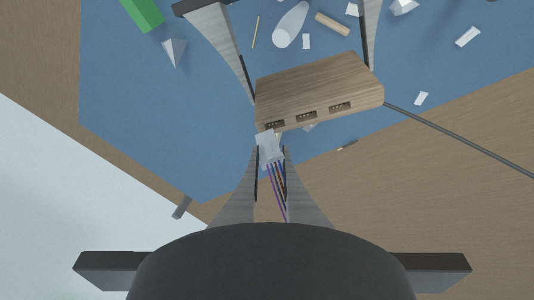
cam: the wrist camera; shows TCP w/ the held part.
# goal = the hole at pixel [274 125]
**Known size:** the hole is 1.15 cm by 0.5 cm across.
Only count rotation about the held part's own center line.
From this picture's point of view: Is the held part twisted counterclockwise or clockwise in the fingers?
Counterclockwise
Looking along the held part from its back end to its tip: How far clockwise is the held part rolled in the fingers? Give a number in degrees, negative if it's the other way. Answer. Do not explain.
-20
